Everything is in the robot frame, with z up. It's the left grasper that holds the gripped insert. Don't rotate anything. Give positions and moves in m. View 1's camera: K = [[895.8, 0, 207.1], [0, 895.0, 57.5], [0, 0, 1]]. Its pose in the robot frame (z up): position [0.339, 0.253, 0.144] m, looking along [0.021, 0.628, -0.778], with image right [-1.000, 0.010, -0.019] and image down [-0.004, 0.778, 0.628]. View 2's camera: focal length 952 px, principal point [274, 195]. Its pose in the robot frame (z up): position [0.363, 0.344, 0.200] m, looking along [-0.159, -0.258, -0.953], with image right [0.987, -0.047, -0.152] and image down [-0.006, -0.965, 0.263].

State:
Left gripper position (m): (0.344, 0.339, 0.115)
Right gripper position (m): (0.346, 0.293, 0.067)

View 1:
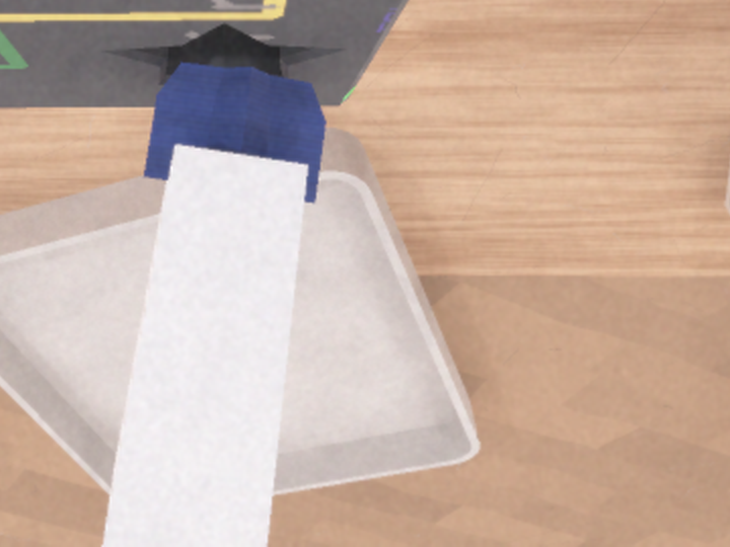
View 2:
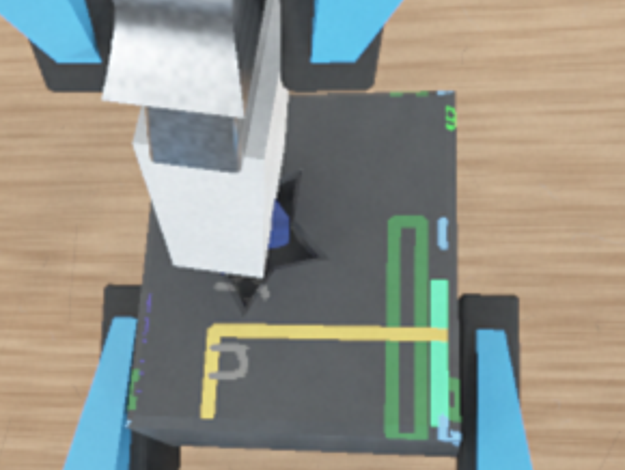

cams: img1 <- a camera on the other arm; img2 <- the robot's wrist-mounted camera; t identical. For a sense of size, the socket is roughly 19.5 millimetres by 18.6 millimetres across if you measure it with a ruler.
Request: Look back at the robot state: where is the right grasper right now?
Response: (0.346, 0.293, 0.067)

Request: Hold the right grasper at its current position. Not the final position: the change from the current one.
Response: (0.000, 0.000, 0.000)
